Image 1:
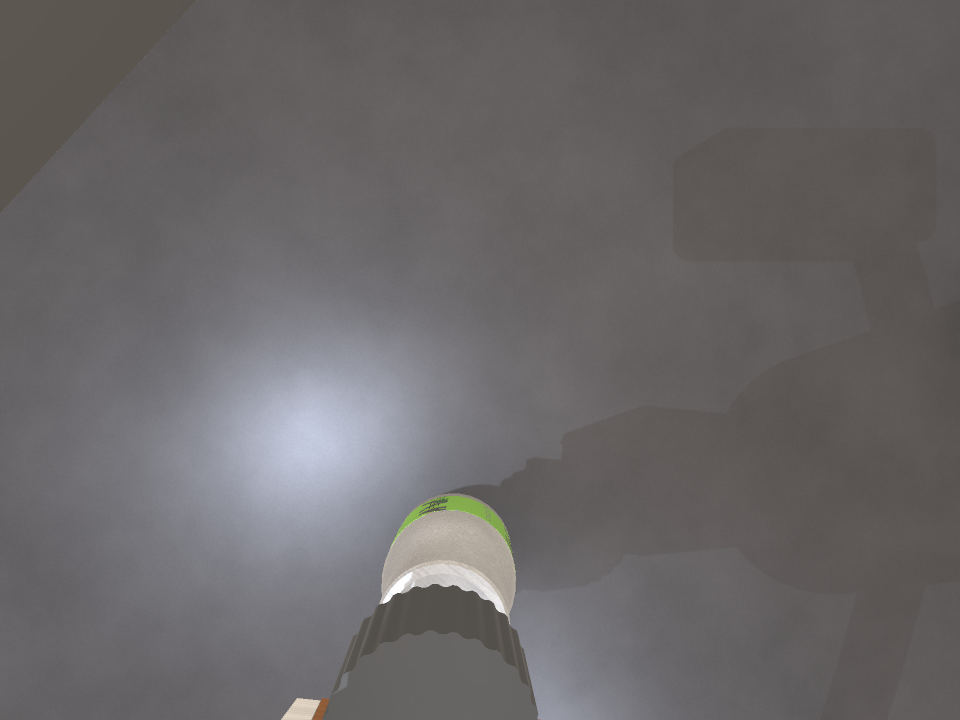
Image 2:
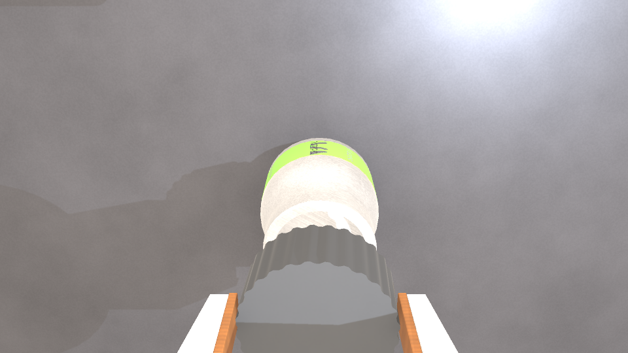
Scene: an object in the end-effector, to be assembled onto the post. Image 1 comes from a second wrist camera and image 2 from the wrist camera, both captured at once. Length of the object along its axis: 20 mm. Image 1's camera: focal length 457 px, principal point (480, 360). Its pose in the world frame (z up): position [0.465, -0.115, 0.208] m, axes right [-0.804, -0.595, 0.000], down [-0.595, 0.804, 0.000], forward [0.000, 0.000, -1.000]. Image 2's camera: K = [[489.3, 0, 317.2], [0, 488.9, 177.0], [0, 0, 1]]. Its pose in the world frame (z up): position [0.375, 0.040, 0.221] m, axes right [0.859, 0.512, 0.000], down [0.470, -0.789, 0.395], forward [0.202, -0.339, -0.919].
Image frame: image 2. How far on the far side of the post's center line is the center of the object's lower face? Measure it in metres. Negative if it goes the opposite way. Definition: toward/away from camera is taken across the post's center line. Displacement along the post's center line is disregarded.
0.0005

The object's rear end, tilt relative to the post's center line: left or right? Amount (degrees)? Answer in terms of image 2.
3° left
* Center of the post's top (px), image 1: (442, 629)
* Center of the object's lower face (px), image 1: (435, 674)
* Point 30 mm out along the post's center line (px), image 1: (431, 703)
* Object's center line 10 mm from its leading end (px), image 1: (433, 703)
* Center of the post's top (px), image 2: (319, 252)
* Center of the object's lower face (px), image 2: (320, 288)
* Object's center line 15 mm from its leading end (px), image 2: (317, 319)
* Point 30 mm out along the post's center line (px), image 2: (320, 305)
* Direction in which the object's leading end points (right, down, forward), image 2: [0.05, -0.40, 0.92]
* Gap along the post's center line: 0.0209 m
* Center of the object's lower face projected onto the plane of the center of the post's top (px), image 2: (319, 254)
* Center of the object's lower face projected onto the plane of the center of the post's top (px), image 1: (442, 627)
